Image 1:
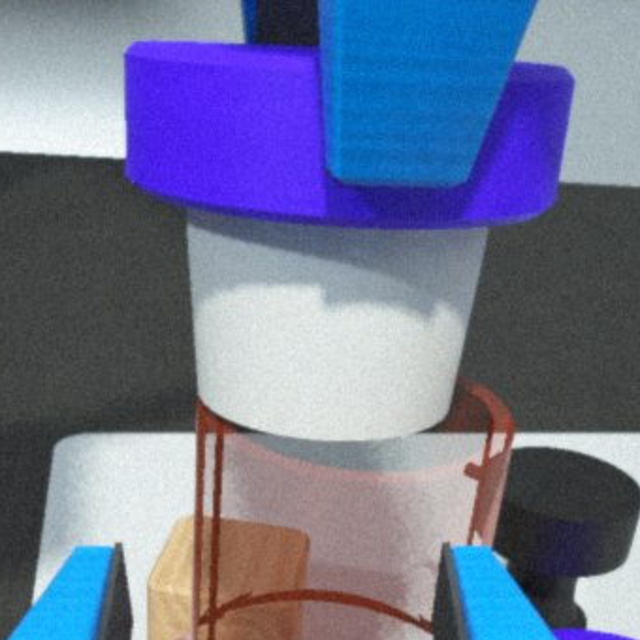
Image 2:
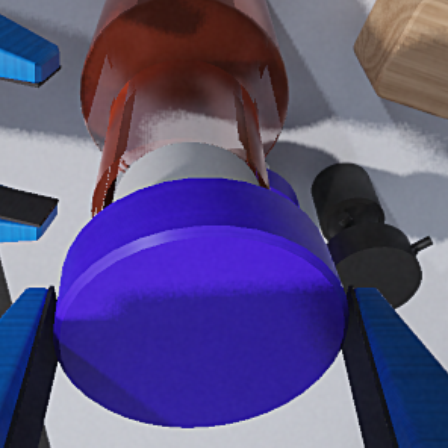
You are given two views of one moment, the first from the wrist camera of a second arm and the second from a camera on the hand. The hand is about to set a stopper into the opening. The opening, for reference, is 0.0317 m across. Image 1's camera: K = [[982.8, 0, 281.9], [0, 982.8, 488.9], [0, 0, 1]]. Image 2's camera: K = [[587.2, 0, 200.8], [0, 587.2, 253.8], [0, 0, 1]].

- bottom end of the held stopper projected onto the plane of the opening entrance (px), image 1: (322,401)
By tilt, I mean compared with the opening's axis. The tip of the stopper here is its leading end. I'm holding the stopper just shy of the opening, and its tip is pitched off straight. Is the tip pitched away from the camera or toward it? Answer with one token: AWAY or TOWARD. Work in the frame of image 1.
TOWARD
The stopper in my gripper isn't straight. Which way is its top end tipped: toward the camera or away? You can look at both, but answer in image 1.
Away from the camera.
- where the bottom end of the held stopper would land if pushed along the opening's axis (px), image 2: (188,203)
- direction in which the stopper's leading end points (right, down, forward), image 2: [-0.08, -0.65, 0.76]
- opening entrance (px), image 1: (355,405)
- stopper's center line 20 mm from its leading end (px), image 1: (336,213)
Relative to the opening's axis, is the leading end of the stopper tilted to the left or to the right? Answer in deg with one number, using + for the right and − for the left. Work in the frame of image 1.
1
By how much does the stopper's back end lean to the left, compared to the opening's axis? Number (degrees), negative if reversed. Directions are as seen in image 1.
1
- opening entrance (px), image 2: (182,218)
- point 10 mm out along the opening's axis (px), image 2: (181,250)
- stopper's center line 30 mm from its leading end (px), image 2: (200,320)
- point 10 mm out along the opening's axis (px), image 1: (364,322)
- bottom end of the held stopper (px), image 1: (323,392)
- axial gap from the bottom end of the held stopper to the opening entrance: 1 mm
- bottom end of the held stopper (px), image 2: (188,207)
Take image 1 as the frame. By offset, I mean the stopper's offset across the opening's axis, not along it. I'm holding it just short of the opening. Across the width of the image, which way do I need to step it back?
To the right.
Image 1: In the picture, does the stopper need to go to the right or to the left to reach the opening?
It needs to go to the right.
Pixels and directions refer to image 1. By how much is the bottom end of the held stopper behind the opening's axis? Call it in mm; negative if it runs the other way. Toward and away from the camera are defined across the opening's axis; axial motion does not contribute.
0
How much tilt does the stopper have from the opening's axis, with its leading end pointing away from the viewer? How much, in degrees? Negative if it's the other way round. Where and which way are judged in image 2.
0
